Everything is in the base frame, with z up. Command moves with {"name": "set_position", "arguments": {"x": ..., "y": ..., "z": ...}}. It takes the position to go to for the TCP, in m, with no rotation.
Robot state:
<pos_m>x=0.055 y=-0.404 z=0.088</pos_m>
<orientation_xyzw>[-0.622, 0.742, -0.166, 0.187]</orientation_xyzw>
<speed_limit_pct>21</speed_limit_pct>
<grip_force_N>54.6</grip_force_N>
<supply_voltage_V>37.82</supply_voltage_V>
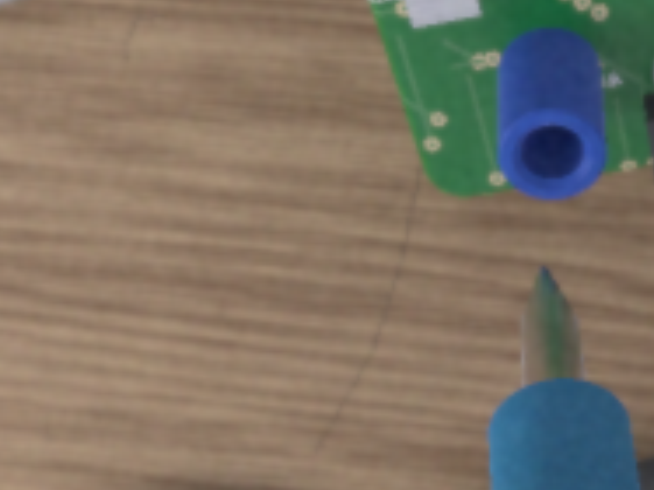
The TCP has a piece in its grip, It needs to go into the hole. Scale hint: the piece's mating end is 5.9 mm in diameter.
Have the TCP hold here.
{"name": "set_position", "arguments": {"x": 0.055, "y": -0.404, "z": 0.088}}
